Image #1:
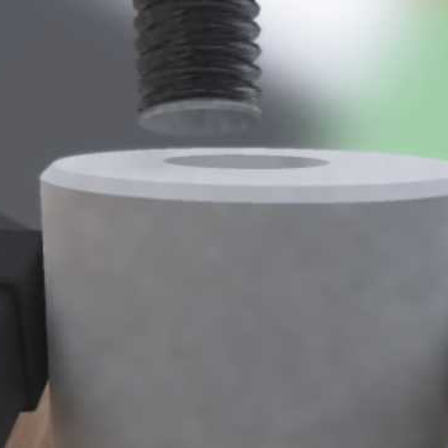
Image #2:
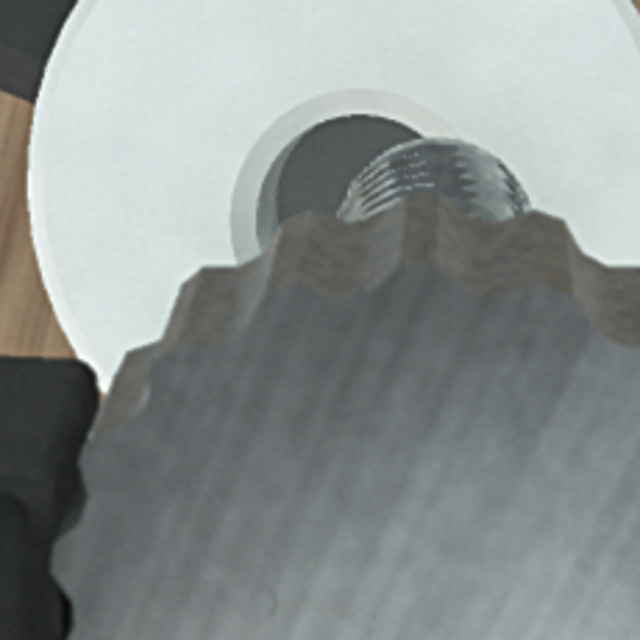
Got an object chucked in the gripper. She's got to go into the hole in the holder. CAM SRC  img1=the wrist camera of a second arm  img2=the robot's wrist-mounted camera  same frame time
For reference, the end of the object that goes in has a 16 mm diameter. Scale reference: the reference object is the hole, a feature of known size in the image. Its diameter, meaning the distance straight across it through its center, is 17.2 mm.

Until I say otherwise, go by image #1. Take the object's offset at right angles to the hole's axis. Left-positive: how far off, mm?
5.9 mm
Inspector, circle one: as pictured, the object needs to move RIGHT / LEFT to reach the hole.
Right
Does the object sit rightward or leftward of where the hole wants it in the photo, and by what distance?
Leftward, 5.9 mm
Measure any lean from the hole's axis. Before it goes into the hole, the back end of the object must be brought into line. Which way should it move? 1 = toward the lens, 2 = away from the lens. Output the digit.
1
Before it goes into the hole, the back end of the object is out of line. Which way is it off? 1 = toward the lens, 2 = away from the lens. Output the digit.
2
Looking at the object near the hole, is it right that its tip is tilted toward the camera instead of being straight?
Yes
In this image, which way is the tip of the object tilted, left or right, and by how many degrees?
Right, 3 degrees
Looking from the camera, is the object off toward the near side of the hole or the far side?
Near side
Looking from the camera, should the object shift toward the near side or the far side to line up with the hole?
Far side
